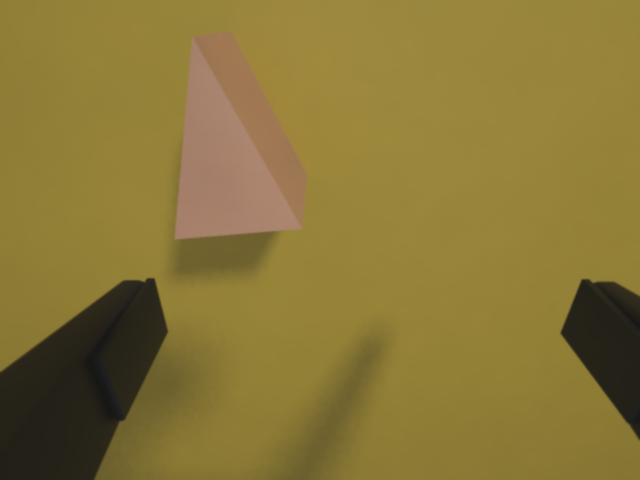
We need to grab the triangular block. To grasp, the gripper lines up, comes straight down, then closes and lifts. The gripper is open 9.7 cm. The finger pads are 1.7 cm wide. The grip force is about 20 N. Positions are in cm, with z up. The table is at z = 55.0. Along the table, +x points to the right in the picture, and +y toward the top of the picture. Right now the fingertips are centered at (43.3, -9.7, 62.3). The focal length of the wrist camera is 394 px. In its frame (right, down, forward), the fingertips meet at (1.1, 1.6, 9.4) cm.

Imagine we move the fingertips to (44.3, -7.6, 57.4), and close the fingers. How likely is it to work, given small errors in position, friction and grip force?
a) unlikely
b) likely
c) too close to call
a

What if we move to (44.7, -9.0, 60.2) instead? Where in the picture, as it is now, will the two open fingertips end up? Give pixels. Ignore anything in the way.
(233, 237) and (585, 237)
